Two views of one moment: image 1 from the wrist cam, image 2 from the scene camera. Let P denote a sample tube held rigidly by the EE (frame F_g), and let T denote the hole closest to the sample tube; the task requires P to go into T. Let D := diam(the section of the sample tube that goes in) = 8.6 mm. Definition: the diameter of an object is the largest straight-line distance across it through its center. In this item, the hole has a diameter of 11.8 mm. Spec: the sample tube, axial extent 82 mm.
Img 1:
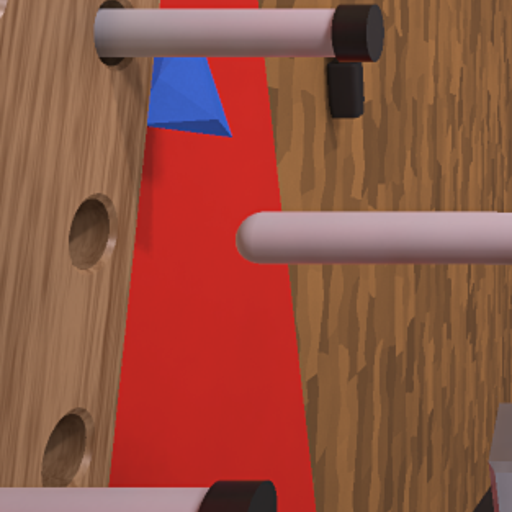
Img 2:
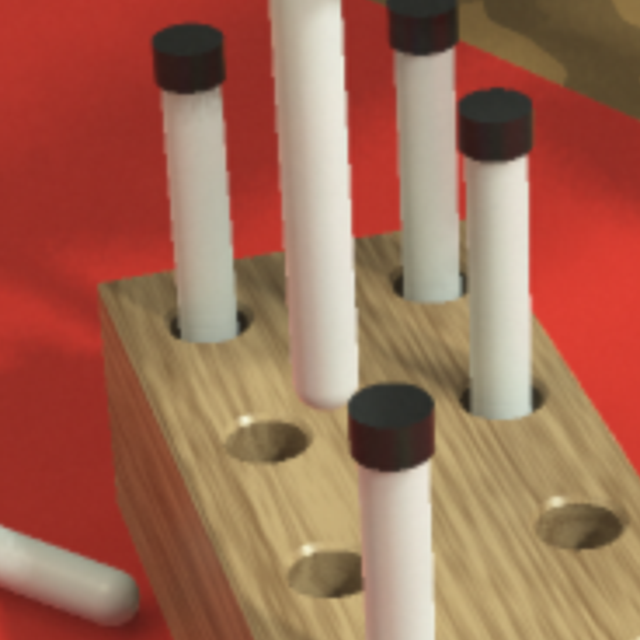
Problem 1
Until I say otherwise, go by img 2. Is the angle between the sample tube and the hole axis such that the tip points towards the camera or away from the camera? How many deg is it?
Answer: 0°
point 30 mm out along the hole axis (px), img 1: [270, 233]
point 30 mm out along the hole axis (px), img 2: [320, 375]
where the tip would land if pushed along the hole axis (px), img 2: [335, 565]
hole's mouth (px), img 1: [94, 233]
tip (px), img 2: [327, 406]
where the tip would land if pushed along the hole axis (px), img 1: [90, 237]
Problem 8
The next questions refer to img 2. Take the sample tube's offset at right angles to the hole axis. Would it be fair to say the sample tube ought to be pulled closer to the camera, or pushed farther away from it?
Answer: pulled
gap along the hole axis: 25 mm
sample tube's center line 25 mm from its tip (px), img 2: [317, 235]
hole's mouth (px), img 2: [330, 569]
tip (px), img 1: [238, 237]
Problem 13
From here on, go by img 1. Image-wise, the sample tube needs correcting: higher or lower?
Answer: Higher
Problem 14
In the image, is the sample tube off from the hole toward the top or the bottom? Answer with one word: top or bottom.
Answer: bottom
